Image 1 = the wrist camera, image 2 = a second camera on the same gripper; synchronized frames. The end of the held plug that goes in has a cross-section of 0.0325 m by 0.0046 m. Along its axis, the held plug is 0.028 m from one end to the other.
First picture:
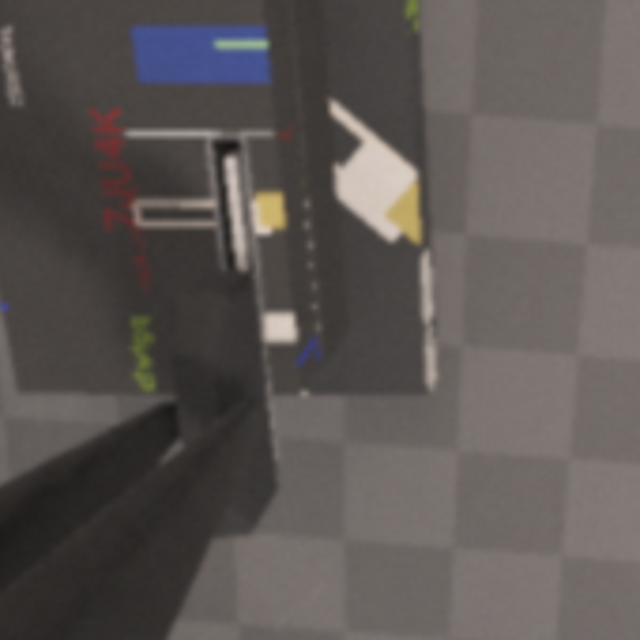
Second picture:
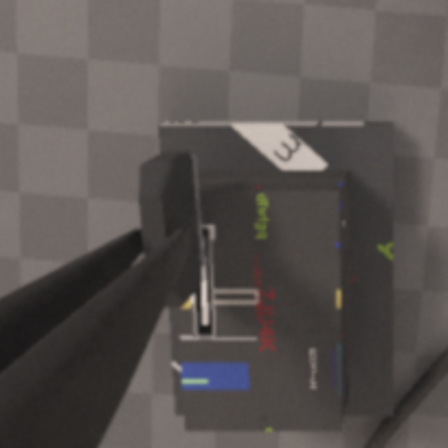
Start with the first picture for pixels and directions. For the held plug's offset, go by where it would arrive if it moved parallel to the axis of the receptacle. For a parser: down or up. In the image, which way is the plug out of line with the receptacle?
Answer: down

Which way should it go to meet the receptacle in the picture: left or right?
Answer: Left

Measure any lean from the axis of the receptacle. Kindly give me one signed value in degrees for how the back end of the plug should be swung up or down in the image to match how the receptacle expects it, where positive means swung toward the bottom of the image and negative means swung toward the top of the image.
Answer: +3°
